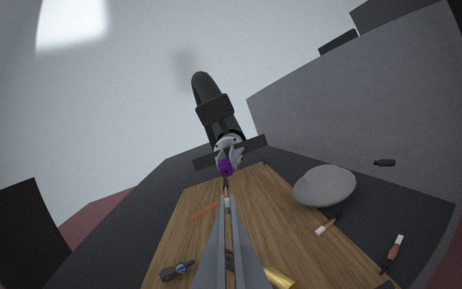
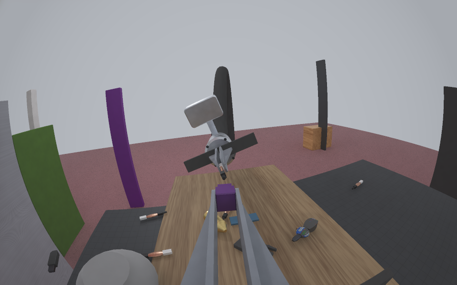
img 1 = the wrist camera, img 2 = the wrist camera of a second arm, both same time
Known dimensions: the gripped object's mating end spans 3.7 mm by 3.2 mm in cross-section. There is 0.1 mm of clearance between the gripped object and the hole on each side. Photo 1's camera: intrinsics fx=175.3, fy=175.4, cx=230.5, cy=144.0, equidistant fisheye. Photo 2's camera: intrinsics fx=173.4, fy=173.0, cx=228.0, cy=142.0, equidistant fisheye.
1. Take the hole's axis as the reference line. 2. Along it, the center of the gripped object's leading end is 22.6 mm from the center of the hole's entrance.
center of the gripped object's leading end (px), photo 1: (225, 179)
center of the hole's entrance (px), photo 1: (226, 172)
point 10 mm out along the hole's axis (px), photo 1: (226, 176)
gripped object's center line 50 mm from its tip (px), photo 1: (227, 209)
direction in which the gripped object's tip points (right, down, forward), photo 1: [-0.07, -0.26, 0.96]
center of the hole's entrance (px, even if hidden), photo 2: (224, 190)
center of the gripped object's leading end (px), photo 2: (224, 178)
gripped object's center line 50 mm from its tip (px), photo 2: (221, 165)
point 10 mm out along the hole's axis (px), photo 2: (224, 186)
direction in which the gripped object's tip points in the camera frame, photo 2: [0.09, 0.11, -0.99]
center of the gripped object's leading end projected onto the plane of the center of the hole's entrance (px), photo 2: (224, 187)
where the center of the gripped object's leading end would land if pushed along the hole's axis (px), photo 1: (224, 169)

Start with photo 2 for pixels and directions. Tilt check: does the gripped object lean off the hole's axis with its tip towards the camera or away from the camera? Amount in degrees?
0°

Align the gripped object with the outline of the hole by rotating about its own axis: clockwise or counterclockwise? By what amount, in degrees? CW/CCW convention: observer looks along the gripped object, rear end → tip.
Unclear from this view: somewhere between 29° clockwise and 30° counterclockwise. I'd look again from closer, or from another side.

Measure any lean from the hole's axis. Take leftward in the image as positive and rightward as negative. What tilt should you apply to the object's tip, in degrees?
2°

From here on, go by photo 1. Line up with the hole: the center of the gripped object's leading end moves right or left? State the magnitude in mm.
right, 1 mm

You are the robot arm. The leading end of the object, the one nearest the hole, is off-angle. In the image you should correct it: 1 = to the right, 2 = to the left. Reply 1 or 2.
1
